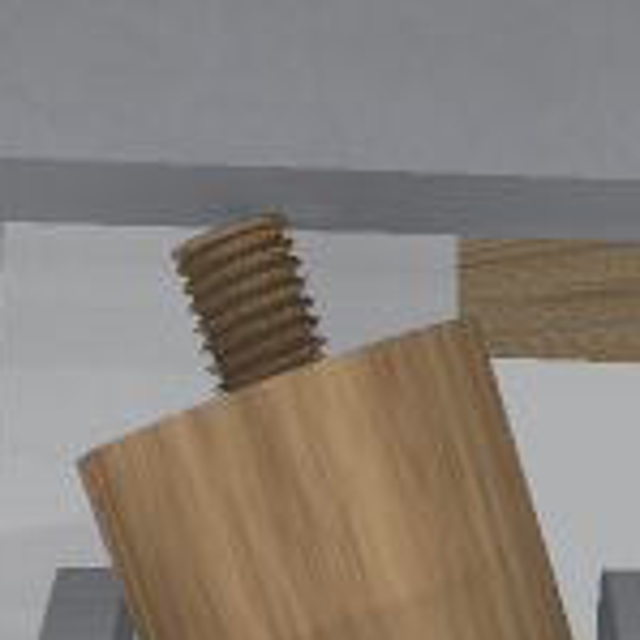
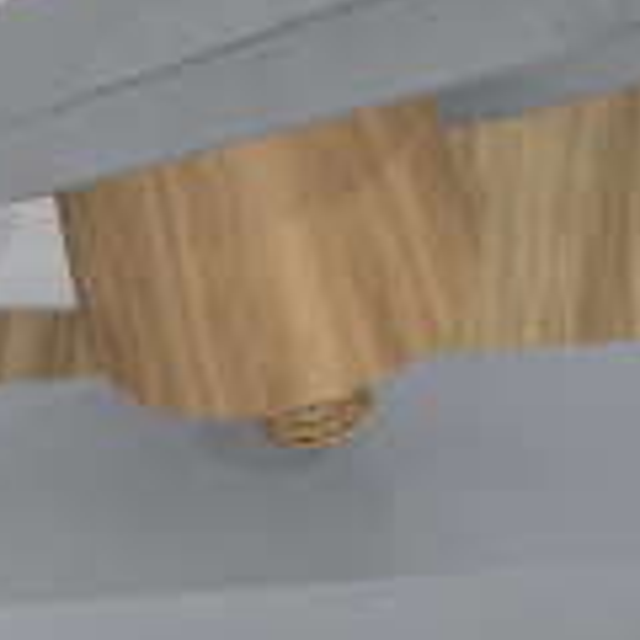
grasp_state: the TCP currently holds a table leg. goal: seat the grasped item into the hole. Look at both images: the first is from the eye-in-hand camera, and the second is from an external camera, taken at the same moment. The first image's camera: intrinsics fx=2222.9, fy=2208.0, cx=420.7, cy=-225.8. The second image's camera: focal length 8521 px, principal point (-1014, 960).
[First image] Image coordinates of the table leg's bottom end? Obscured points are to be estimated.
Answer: (227, 232)
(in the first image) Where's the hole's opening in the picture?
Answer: (289, 211)
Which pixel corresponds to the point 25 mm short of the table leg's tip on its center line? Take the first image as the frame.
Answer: (356, 626)
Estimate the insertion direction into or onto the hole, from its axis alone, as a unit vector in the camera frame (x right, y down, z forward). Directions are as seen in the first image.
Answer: [0.00, -0.95, 0.31]
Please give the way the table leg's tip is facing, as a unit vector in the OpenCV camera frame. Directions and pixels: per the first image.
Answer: [-0.34, -0.90, 0.29]
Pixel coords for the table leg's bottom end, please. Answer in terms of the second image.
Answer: (316, 414)
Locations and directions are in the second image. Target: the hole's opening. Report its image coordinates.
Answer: (262, 442)
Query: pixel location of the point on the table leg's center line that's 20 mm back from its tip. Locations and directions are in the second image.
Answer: (249, 173)
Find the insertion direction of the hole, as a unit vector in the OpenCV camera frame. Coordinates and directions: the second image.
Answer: [-0.01, 0.85, 0.52]
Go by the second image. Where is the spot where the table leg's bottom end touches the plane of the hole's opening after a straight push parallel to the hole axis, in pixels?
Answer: (314, 432)
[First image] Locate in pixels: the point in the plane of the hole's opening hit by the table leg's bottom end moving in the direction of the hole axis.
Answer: (228, 210)
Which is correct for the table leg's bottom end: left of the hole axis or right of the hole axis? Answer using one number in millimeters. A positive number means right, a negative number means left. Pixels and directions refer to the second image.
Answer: 3.3
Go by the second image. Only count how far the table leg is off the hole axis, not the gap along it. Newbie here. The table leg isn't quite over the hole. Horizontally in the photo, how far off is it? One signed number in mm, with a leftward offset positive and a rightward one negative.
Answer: -3.3 mm
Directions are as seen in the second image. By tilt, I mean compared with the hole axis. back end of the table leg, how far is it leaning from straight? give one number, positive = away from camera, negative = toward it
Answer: -11°
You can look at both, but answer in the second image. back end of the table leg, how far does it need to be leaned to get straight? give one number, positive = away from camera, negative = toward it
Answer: +11°
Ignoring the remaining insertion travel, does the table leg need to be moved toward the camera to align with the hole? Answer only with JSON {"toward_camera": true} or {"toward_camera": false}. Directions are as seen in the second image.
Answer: {"toward_camera": true}
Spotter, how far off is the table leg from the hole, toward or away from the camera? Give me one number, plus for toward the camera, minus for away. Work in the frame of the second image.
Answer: -2.0 mm
